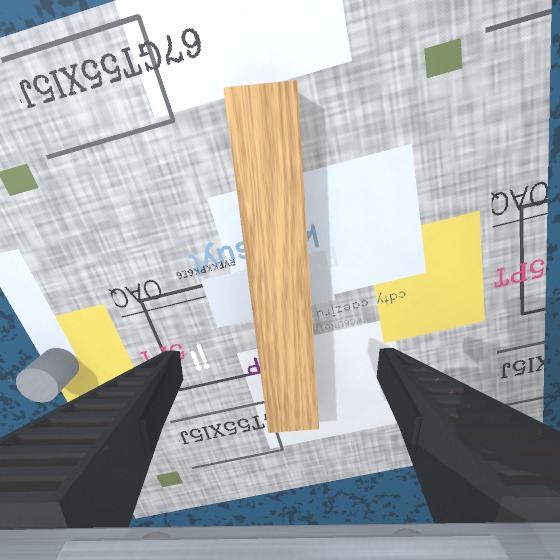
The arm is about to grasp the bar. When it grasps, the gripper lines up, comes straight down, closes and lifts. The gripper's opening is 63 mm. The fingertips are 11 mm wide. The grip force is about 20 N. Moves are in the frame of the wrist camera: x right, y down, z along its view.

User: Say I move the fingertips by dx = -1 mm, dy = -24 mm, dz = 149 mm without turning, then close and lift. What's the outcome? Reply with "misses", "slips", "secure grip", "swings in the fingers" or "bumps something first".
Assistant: secure grip
